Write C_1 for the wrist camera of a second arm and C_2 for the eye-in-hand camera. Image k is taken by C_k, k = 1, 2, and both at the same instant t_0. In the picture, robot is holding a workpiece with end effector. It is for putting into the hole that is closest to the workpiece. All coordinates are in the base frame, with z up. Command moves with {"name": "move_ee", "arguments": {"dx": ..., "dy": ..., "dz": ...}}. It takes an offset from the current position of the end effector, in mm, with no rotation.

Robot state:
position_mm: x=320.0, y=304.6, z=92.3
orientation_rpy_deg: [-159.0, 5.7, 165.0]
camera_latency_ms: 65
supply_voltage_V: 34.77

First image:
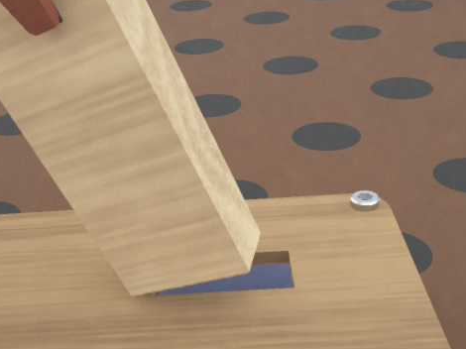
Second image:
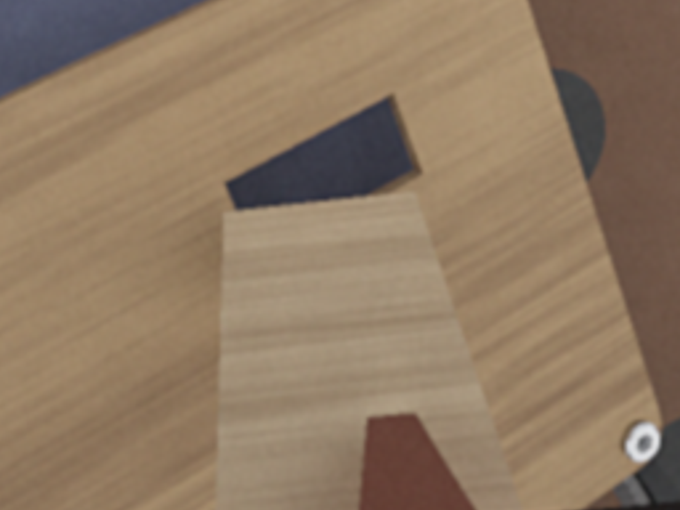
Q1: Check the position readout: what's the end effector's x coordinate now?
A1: 320.0 mm
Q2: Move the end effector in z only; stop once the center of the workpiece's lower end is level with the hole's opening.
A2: {"name": "move_ee", "arguments": {"dx": 0.0, "dy": 0.0, "dz": -4.6}}
